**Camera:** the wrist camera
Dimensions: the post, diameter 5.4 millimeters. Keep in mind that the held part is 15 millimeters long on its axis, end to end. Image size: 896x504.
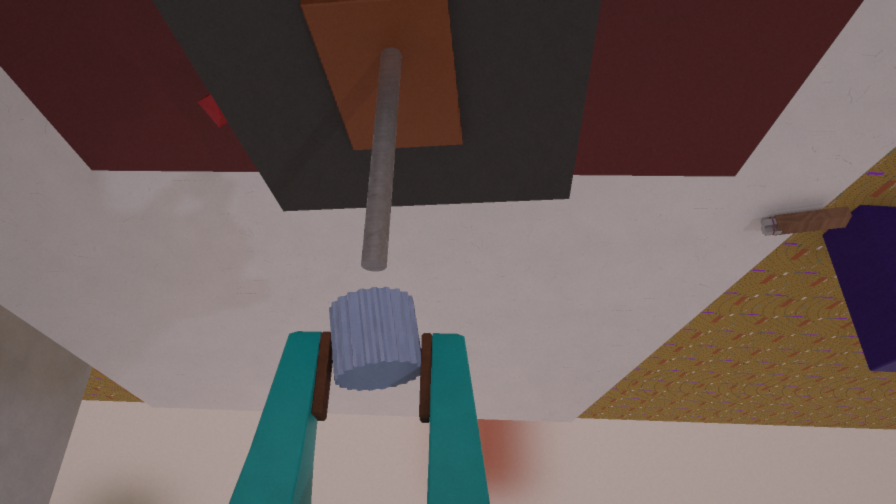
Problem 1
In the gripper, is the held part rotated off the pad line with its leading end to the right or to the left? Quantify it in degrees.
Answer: left, 10°
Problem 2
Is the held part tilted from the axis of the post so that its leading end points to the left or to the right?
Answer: left
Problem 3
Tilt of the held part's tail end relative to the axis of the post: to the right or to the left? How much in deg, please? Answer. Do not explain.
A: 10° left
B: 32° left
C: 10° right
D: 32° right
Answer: C
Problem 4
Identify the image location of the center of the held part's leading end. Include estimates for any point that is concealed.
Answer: [371, 305]
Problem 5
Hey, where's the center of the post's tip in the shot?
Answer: [373, 265]
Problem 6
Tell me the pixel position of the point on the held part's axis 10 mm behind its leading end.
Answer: [377, 353]
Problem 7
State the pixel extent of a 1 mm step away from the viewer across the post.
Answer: 2.2
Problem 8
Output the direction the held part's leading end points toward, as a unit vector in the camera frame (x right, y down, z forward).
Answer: [-0.16, -0.86, 0.48]
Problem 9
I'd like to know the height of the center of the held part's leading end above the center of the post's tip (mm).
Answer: 9 mm
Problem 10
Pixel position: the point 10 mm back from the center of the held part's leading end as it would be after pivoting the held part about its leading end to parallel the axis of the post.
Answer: [367, 353]
